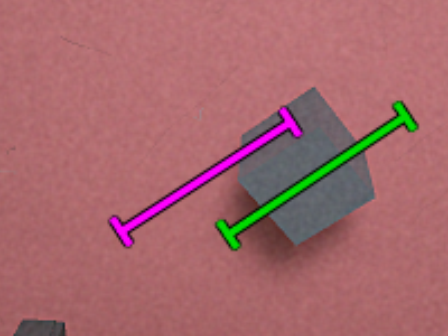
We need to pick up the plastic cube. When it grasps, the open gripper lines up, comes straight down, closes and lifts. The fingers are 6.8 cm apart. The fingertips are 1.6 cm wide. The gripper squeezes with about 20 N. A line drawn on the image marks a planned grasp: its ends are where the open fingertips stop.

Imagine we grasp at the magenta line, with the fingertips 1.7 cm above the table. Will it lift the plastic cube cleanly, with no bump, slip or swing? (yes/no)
no
